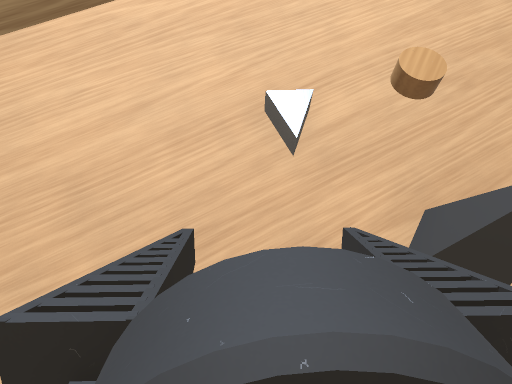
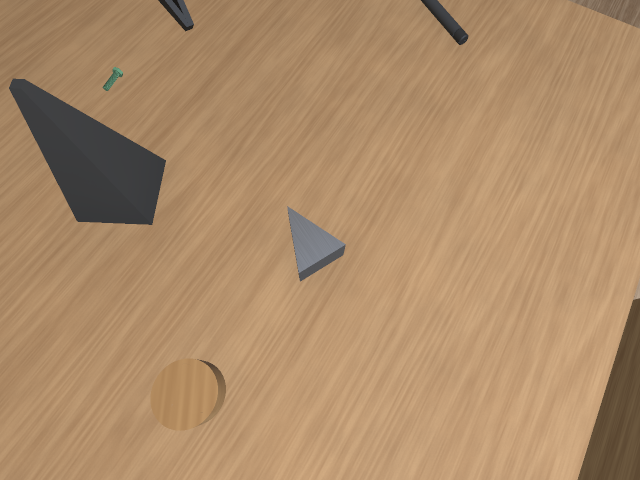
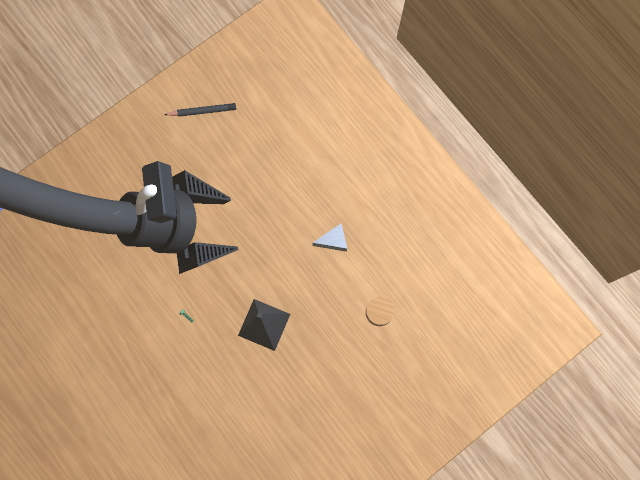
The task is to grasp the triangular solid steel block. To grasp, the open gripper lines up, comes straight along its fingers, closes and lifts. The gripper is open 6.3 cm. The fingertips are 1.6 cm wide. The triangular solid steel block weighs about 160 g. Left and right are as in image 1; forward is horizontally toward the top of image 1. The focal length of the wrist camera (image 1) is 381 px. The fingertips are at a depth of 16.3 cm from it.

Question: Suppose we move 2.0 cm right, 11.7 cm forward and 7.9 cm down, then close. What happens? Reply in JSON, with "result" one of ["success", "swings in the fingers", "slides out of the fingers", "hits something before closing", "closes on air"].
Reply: {"result": "success"}

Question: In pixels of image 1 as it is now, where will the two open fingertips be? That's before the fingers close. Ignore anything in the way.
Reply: (245, 136) and (328, 136)

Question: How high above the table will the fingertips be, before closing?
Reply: 1.1 cm
